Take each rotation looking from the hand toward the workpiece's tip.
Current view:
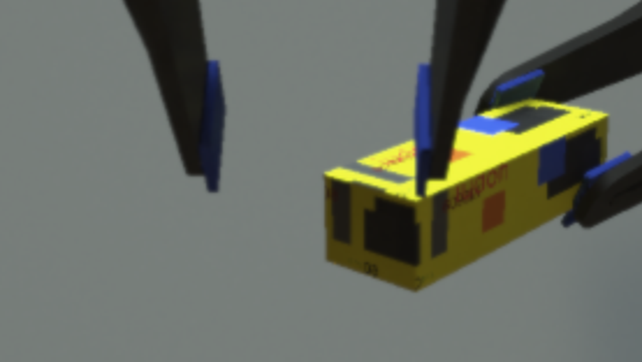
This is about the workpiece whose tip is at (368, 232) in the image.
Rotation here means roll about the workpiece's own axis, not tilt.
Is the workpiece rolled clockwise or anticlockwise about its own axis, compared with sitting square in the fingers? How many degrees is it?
Clockwise, 29 degrees

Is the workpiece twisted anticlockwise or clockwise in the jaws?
Clockwise
